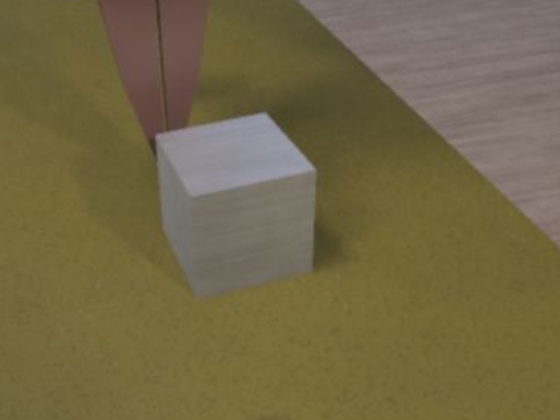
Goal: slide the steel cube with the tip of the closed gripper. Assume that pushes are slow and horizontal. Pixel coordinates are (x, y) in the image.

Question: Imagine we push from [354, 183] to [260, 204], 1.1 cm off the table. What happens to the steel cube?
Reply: It slides, and turns counterclockwise by about 20° (seen from above).
